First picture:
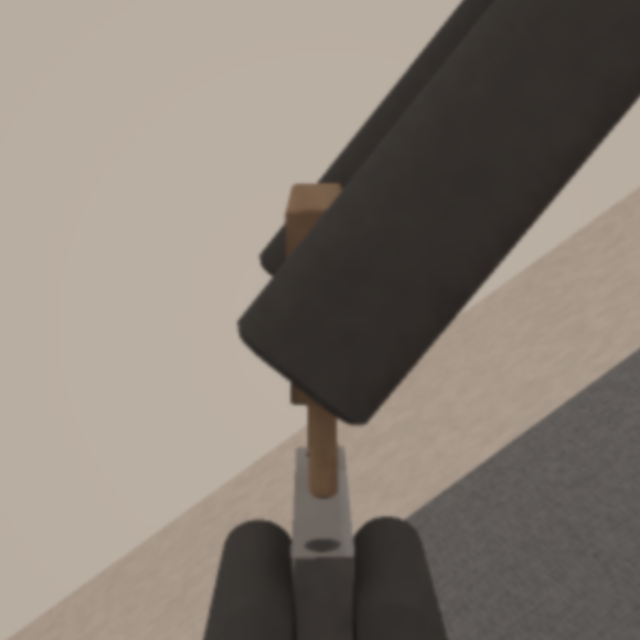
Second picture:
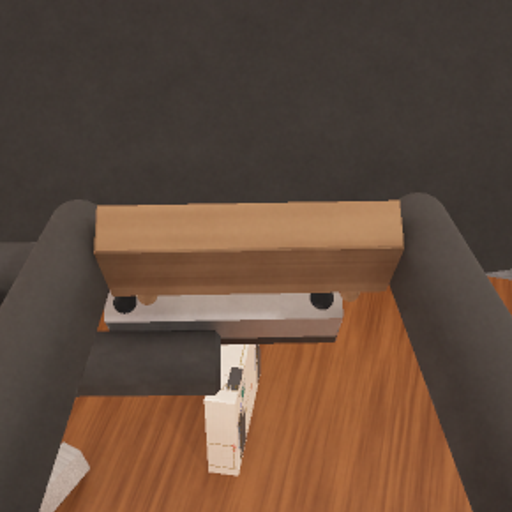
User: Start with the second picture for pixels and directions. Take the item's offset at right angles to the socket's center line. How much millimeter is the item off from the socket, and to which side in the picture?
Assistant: 6 mm to the right
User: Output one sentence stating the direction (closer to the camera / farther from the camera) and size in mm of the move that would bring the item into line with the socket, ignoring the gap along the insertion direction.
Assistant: Move it 1 mm farther from the camera.
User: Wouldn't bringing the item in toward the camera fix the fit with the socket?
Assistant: No
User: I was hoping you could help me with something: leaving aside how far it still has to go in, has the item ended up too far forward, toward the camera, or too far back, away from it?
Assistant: forward
